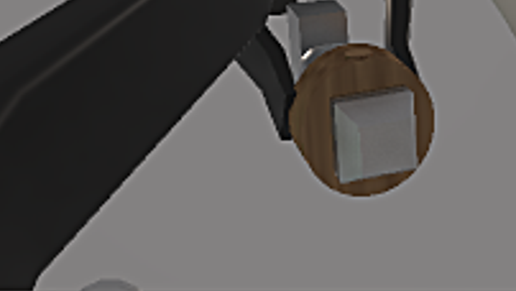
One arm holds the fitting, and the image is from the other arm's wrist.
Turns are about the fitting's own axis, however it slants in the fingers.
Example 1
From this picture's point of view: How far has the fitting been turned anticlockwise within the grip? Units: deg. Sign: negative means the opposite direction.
7
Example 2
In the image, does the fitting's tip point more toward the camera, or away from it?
toward
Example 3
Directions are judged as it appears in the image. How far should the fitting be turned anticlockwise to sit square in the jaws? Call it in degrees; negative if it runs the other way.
-7
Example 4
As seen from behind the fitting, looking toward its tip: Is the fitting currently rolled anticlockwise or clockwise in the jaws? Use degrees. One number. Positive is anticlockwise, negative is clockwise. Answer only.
-7
